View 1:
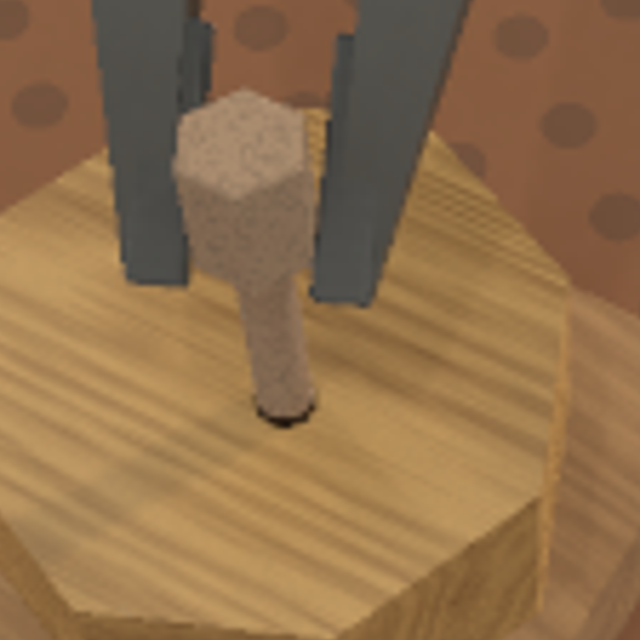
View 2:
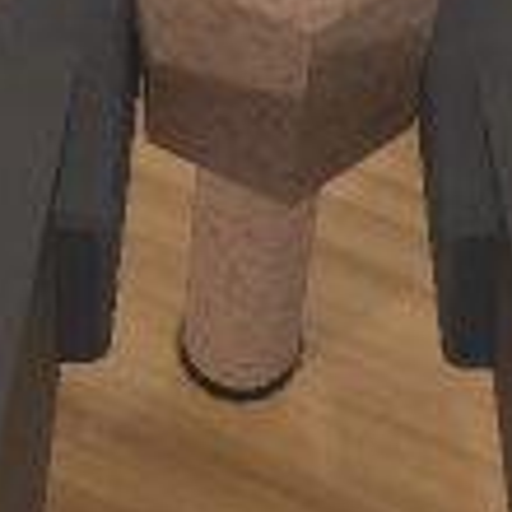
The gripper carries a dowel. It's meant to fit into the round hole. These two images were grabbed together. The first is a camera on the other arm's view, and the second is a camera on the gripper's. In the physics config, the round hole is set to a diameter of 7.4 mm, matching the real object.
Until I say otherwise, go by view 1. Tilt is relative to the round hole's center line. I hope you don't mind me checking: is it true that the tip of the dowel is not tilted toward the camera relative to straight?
No
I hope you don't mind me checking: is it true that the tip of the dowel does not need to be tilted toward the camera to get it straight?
Yes
